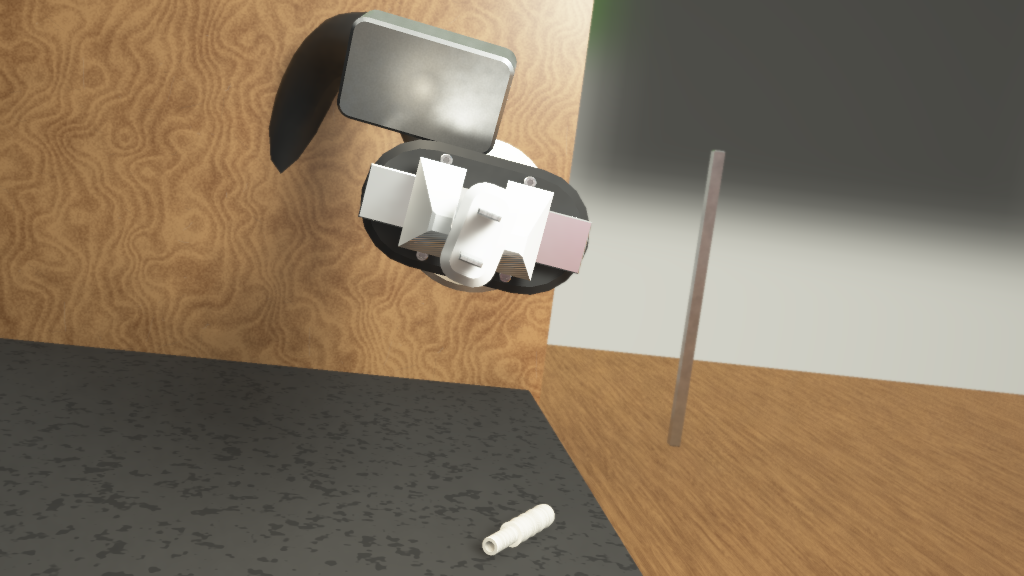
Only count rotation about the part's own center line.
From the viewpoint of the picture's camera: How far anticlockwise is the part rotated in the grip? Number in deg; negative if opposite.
-7

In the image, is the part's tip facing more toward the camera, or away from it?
Toward

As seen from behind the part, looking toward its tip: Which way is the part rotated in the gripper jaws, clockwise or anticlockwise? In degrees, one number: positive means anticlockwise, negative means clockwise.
7
